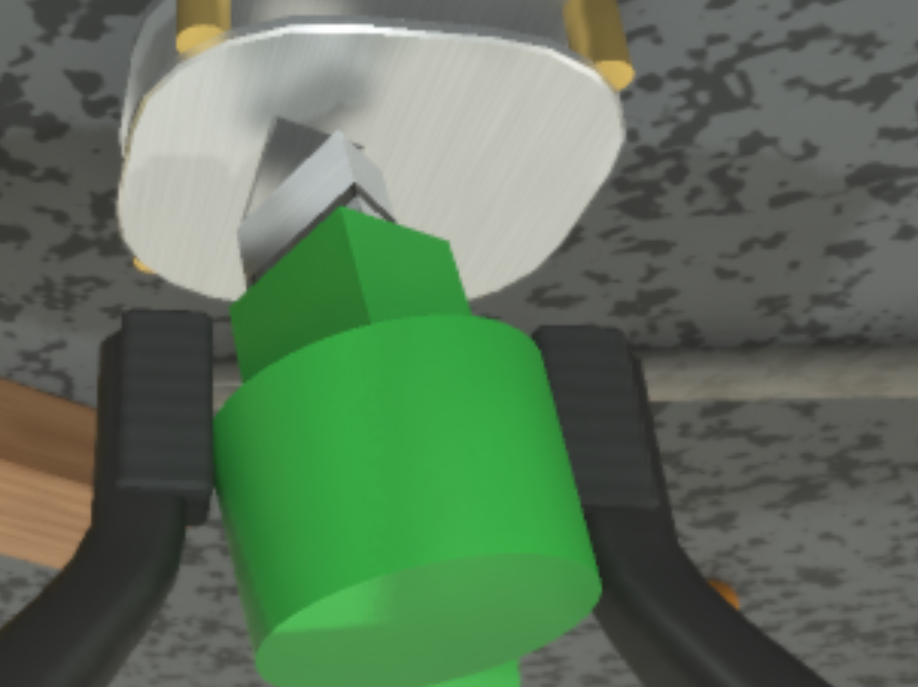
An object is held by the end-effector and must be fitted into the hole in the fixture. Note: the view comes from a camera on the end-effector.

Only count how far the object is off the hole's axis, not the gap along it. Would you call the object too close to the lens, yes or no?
Yes
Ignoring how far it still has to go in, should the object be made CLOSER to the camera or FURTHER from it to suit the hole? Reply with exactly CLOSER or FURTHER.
FURTHER
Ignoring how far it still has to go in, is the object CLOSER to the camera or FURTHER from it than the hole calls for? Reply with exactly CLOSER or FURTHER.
CLOSER
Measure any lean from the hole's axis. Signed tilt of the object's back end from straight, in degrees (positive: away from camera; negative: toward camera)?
-4°
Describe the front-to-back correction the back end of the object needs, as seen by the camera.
Leaning away from the camera
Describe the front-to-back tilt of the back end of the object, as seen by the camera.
Leaning toward the camera
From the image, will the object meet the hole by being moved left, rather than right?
Yes
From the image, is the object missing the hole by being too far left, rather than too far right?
No
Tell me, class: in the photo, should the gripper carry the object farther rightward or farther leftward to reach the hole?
It should carry it farther leftward.
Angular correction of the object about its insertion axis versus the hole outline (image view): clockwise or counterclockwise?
counterclockwise
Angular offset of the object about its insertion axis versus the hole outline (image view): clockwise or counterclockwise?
clockwise
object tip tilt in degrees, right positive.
-8
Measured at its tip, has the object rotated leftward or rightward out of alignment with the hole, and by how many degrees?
Leftward, 8°
